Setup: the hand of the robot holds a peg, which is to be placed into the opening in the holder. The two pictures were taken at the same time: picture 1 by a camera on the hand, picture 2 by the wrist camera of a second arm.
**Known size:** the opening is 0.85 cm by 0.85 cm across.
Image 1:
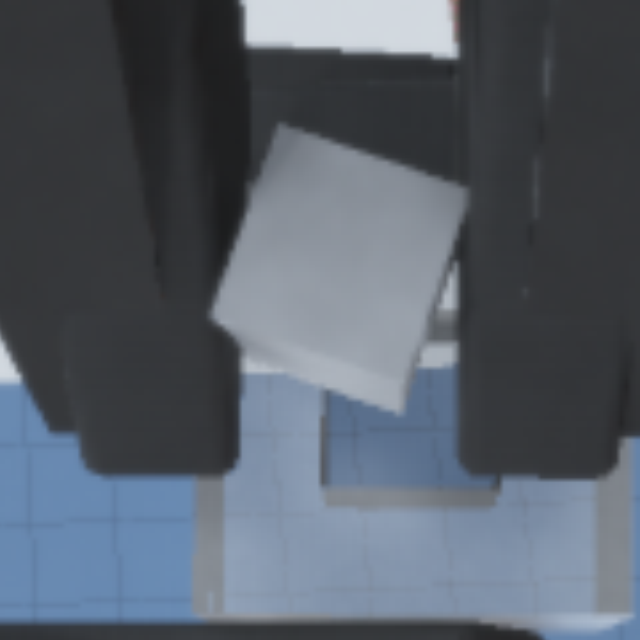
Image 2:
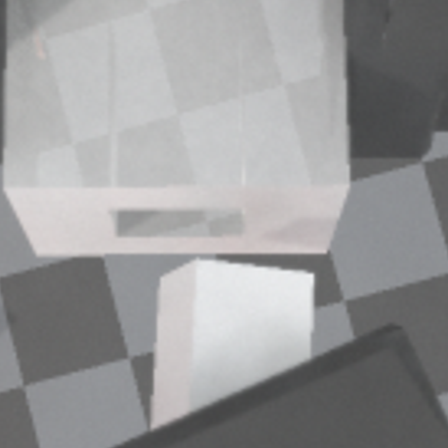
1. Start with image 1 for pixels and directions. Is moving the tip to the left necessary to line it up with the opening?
no
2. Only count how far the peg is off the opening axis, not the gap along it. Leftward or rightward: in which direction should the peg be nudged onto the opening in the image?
Rightward
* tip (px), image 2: (234, 275)
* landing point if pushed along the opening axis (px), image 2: (233, 213)
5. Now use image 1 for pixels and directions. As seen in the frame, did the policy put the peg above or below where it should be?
Above
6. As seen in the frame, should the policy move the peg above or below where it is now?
Below
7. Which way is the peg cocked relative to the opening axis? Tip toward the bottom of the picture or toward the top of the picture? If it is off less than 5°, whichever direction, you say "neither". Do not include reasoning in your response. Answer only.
neither
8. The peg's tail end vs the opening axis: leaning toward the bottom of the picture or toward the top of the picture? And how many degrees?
down, 3.8°
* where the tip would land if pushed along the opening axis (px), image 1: (352, 323)
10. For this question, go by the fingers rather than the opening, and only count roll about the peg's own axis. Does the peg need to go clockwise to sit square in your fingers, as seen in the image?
No
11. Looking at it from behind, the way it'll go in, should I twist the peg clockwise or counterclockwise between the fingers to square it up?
counterclockwise
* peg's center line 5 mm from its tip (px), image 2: (230, 356)
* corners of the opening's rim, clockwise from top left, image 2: (109, 209), (245, 208), (243, 236), (116, 237)
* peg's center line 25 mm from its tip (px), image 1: (341, 257)
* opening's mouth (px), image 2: (178, 223)
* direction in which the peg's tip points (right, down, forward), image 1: [0.06, 0.06, 1.00]
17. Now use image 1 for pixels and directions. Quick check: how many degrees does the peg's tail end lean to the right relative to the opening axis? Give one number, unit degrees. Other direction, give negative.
0.0
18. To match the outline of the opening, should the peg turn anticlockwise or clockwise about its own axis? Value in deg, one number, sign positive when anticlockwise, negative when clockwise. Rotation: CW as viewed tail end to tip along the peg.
19.2
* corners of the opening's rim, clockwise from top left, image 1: (322, 308), (502, 308), (502, 488), (320, 487)
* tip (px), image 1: (351, 311)
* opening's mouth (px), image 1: (411, 397)
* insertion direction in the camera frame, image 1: [0.06, 0.12, 0.99]
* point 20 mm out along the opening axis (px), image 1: (415, 340)
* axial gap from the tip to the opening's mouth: 4 mm
